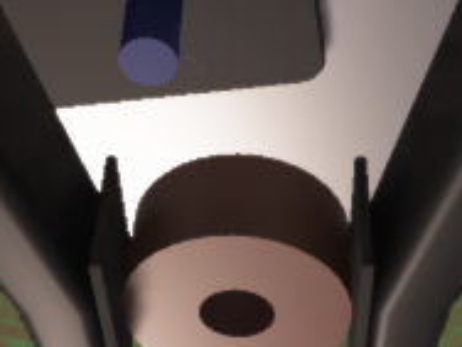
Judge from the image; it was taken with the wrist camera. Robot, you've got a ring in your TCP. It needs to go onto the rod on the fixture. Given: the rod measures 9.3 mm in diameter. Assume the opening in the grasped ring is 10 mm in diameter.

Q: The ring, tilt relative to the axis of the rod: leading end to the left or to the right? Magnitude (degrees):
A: 2° right

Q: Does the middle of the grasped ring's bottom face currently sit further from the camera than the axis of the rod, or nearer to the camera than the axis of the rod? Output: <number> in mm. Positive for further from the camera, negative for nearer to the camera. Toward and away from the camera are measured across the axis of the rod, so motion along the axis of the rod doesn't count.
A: 1.1

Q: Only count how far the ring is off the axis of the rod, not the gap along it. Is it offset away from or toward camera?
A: Away

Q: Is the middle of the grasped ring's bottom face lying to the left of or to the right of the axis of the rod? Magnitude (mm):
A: 15.3 mm right

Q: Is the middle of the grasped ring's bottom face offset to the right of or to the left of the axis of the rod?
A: right
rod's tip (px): (148, 62)
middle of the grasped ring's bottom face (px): (242, 231)
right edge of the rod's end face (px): (177, 64)
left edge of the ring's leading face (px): (133, 221)
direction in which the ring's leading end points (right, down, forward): [0.00, -0.78, 0.63]

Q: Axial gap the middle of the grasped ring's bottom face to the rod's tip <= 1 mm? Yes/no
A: no
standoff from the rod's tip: 33.5 mm
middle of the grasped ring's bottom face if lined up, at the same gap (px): (131, 218)
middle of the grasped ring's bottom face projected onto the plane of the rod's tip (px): (244, 76)
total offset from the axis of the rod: 15.4 mm
